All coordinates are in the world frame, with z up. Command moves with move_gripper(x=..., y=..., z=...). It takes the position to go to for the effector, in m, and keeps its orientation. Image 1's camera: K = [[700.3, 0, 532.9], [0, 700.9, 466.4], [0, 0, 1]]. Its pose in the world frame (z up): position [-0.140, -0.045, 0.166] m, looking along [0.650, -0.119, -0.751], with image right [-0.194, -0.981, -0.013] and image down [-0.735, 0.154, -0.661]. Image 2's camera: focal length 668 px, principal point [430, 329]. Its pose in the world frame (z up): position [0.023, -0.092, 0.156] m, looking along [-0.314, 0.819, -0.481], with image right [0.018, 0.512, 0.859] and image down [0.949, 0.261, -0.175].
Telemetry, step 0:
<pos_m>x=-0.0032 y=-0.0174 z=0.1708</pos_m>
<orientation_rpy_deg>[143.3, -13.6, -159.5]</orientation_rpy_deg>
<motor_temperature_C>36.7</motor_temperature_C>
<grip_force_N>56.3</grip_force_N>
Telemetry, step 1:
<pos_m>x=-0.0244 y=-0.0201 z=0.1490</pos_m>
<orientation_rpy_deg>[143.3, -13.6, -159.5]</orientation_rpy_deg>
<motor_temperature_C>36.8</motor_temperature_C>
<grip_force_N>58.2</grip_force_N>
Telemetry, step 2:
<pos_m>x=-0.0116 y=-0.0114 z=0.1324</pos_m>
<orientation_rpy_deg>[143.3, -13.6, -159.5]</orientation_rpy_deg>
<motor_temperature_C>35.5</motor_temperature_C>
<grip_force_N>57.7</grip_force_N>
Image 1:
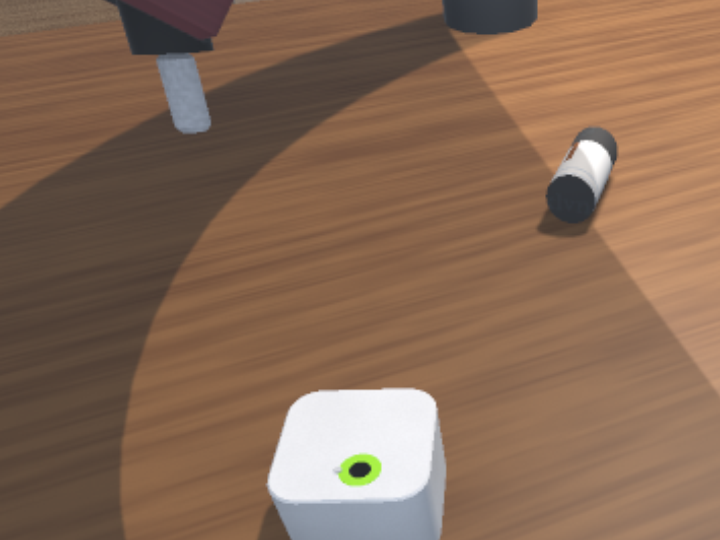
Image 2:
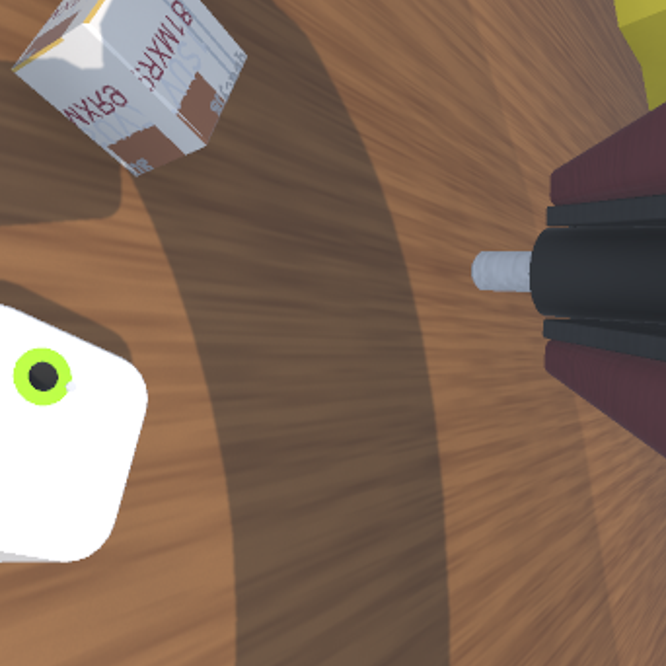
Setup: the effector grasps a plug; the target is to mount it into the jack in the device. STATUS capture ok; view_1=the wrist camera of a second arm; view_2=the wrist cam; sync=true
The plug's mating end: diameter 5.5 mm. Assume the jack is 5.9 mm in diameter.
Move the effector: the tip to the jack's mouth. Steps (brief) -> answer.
Now at x=-0.0116 y=-0.0114 z=0.1324
Move by x=0.0042 y=-0.0089 z=-0.0904
x: -0.0116 + 0.0042 = -0.0074
y: -0.0114 - 0.0089 = -0.0203
z: 0.1324 - 0.0904 = 0.0420
So: move_gripper(x=-0.0074, y=-0.0203, z=0.0420)
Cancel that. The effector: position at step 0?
x=-0.0032 y=-0.0174 z=0.1708
